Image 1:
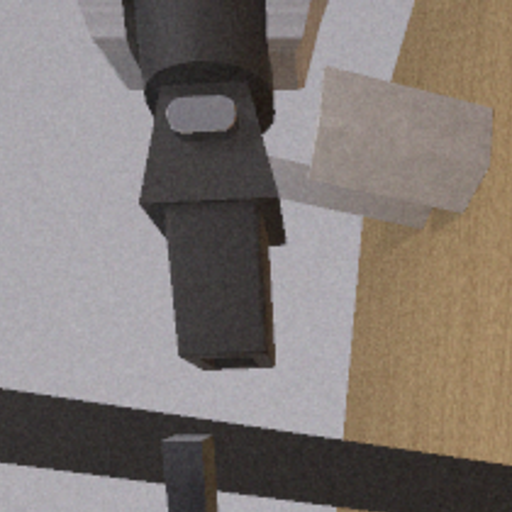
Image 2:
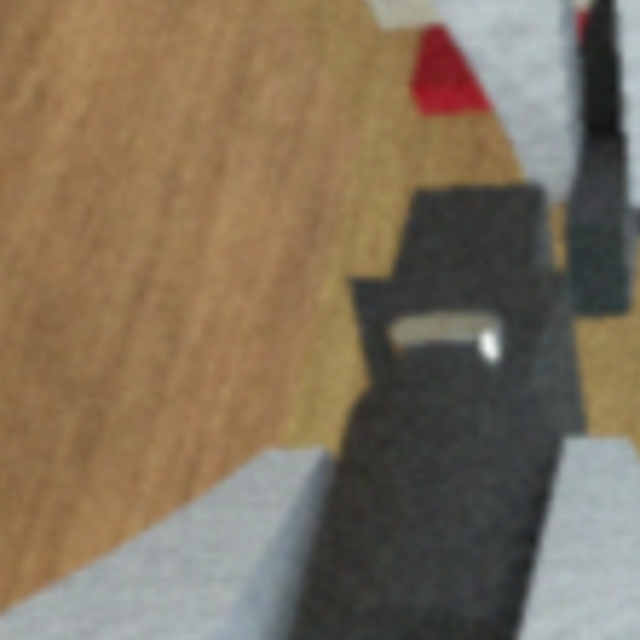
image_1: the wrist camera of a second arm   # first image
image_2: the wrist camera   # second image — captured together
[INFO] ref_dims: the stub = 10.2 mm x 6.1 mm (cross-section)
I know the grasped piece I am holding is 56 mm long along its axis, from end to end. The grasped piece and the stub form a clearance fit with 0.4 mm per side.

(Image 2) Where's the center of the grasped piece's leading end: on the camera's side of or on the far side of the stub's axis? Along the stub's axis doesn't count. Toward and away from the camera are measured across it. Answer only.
Camera's side
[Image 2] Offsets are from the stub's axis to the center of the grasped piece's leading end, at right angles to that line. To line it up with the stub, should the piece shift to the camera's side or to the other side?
the other side
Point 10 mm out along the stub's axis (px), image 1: (183, 371)
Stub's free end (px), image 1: (188, 437)
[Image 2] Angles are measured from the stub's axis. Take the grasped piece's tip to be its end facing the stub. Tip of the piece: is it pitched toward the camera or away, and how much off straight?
Toward, 4°
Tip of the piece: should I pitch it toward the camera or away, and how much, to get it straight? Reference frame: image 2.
Away, 4°
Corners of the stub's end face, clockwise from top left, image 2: (561, 226), (623, 224), (631, 317), (572, 319)
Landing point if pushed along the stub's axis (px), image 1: (235, 441)
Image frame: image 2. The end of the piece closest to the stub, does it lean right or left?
It leans left.
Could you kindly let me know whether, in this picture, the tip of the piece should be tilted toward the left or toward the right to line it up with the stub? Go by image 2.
The tip should be tilted toward the right.
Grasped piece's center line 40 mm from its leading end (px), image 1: (205, 23)
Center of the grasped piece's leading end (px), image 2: (491, 264)
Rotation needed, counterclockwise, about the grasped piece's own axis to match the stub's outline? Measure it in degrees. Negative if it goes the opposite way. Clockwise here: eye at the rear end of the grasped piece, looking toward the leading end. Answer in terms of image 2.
0
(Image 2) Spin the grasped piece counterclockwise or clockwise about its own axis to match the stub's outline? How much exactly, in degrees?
0°
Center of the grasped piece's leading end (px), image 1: (231, 362)
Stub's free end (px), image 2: (597, 272)
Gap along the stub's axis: 11.0 mm
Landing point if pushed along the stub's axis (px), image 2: (506, 218)
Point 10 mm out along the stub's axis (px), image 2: (590, 316)
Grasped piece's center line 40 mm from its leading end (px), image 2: (448, 545)
